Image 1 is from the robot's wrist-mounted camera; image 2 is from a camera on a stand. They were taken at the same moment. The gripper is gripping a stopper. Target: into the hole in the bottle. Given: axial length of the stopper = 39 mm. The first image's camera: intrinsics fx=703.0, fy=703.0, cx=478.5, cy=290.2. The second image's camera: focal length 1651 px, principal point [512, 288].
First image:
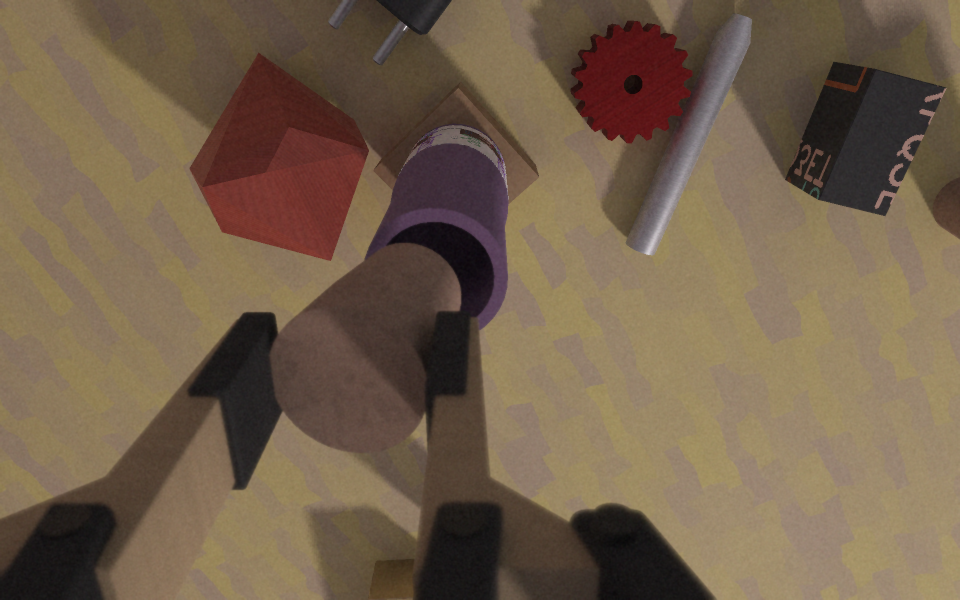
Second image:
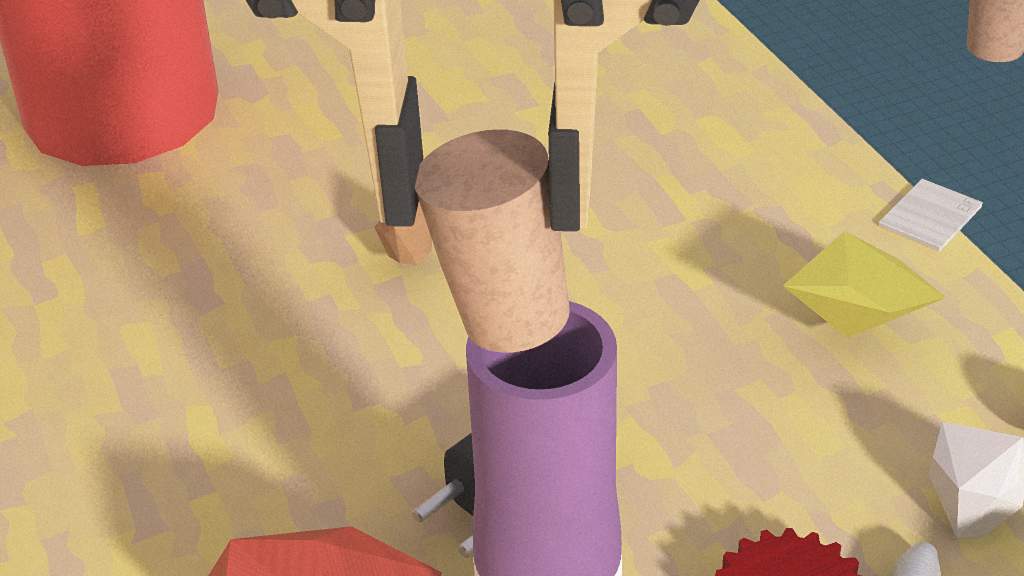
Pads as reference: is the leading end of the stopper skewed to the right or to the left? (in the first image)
Right
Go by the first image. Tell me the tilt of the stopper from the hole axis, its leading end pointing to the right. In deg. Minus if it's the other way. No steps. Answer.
8.7
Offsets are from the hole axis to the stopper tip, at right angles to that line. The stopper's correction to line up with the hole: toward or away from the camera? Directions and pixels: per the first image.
Toward
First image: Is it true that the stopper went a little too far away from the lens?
Yes
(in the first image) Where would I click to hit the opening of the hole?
[435, 278]
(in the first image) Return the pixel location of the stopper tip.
[409, 293]
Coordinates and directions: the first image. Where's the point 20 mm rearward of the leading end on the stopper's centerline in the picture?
[381, 333]
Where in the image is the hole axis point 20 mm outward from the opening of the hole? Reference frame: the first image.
[428, 315]
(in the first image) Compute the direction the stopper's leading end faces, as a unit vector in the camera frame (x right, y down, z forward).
[0.17, -0.37, 0.91]
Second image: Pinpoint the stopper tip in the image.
[517, 316]
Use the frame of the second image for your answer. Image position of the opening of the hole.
[541, 346]
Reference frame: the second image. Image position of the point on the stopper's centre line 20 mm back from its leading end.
[499, 243]
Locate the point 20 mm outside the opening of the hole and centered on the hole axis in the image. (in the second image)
[539, 275]
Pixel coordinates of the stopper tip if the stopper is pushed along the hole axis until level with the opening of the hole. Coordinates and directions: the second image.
[518, 346]
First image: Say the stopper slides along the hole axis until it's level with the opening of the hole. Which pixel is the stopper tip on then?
[413, 278]
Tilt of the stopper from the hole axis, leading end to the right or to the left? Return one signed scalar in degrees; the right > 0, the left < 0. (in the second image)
8.9
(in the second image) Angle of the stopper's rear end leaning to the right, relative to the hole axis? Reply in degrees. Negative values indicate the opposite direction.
-8.9
